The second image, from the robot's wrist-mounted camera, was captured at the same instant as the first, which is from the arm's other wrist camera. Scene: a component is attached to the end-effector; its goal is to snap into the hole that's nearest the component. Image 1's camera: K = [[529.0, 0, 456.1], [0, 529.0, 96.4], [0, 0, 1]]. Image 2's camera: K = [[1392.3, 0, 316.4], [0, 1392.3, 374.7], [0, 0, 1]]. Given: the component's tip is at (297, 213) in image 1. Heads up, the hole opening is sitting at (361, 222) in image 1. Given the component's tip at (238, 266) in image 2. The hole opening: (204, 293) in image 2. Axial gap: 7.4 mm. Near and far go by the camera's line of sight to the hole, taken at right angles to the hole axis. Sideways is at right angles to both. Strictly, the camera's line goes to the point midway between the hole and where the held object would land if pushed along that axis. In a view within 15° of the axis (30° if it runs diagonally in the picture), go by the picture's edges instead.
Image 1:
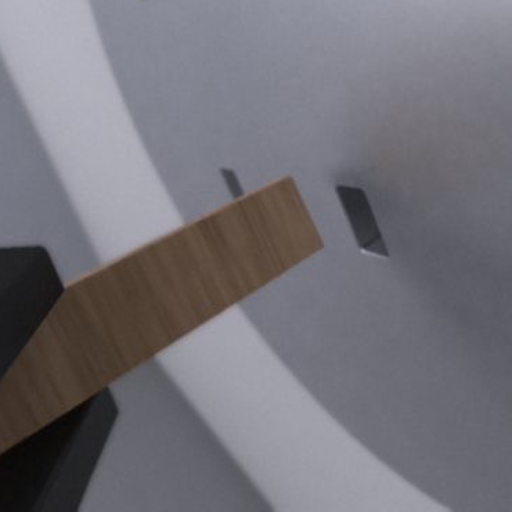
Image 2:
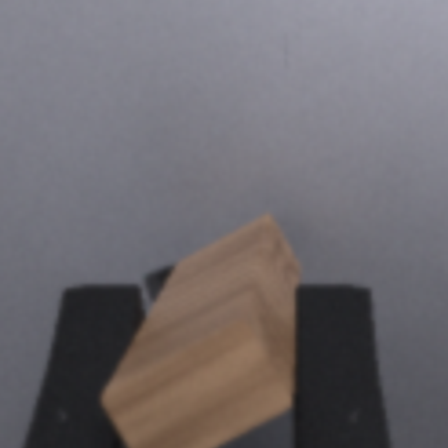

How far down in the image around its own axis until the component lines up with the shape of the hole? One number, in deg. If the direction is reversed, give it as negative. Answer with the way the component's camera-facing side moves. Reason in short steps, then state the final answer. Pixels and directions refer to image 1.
Across its tip, its midline runs from (281, 177) to (314, 248)
Matched to the hole, that would run from (285, 177) to (310, 247)
So it's rolled about 12° up in the image
Answer: +12

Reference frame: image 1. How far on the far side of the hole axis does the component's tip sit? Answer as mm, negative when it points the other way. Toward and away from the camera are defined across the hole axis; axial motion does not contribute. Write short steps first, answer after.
Image 1: tip at (297, 213), hole at (361, 222)
Image 2: tip at (238, 266), hole at (204, 293)
Let g be the gap along the axis, d the offset away from image 1's camera, and s the offset downward in image 1
s ≈ -6.4 mm
In image 1 it looks 6.6 mm out along the axis: 0.9 g + 0.44 d + 0.02 s = 6.6
In image 2 it looks 1.5 mm across the axis (right is positive): -0.96 d - 0.28 s = 1.5
Solving: g = 7.3 mm, d = 0.3 mm
Answer: +0.3

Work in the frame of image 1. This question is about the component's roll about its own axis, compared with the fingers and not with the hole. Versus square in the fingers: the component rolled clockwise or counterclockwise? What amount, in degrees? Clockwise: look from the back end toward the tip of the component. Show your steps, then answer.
Across its tip, its midline runs from (281, 177) to (314, 248)
Square in the fingers, that would run from (291, 179) to (304, 244)
So it's rolled about 29° counterclockwise
Answer: 29° counterclockwise

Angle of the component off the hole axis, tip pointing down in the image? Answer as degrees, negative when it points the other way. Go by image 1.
+3

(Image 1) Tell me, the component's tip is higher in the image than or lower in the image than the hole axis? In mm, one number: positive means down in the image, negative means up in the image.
-6.4

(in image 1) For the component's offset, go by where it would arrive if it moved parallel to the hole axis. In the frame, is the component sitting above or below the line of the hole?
Above
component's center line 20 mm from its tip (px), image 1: (153, 294)
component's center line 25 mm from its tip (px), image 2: (222, 317)
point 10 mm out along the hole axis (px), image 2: (190, 313)
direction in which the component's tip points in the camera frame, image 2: [0.00, -0.25, 0.97]
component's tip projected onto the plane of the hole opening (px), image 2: (246, 253)
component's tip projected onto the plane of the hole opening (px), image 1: (337, 187)

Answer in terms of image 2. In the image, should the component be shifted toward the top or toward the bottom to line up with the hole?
Toward the bottom

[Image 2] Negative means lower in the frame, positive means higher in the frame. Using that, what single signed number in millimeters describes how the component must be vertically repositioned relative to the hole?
-4.4 mm
